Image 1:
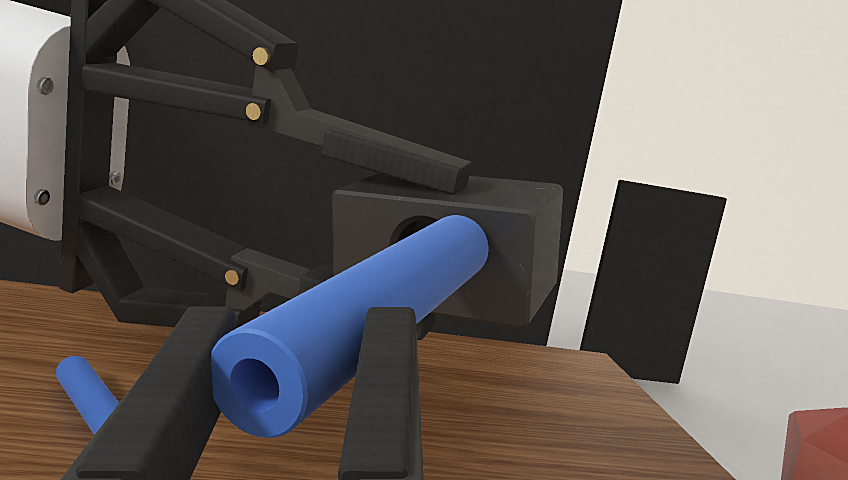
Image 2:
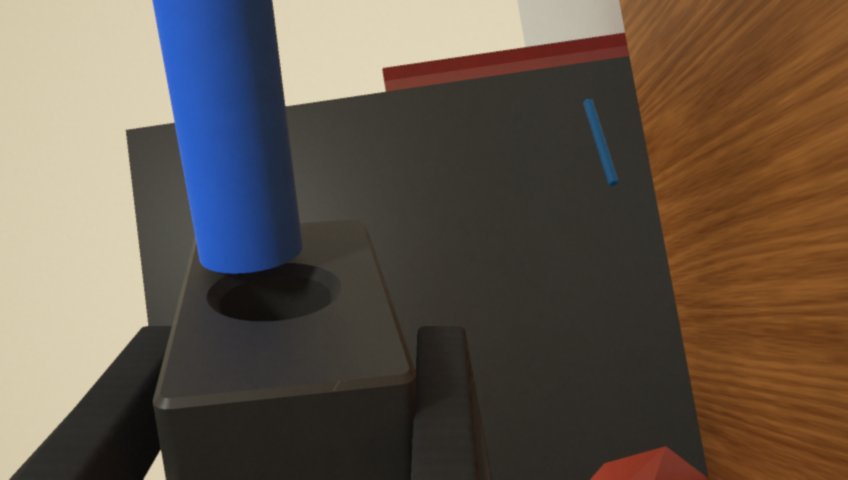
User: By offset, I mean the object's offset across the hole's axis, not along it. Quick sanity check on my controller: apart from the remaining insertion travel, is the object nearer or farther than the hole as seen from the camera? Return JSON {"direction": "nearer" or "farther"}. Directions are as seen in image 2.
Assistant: {"direction": "farther"}
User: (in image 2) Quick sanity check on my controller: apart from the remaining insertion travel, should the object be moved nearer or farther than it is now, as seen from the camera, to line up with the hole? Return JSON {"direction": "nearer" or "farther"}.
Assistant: {"direction": "nearer"}
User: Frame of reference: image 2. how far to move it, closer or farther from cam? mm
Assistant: closer, 10.0 mm
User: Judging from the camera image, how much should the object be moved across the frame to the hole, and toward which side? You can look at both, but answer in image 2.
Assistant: 3.0 mm toward the right
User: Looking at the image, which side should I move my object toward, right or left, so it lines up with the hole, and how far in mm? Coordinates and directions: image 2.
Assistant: Right, 3.0 mm
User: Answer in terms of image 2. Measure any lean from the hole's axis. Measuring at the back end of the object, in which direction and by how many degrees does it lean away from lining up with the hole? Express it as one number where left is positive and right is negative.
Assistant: +3°
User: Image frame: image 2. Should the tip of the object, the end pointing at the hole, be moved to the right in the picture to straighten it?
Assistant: No
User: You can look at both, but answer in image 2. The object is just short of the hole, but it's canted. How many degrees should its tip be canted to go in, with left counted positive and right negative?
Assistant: +3°
